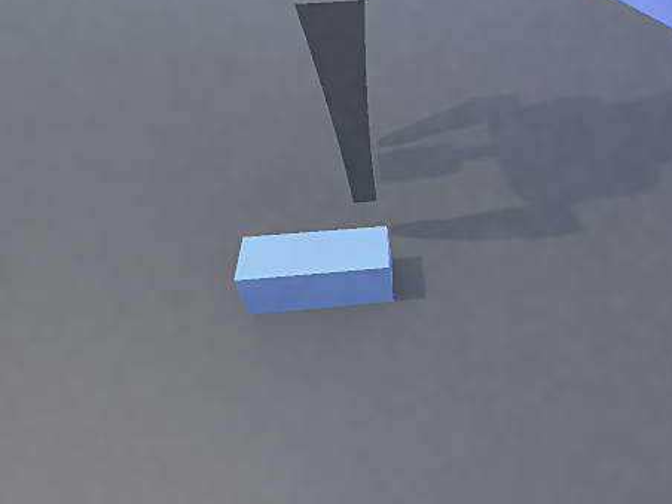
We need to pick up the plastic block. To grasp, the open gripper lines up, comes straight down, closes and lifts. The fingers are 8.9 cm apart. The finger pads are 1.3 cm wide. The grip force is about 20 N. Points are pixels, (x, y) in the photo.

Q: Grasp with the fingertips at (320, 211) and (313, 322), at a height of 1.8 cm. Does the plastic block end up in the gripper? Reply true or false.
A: true
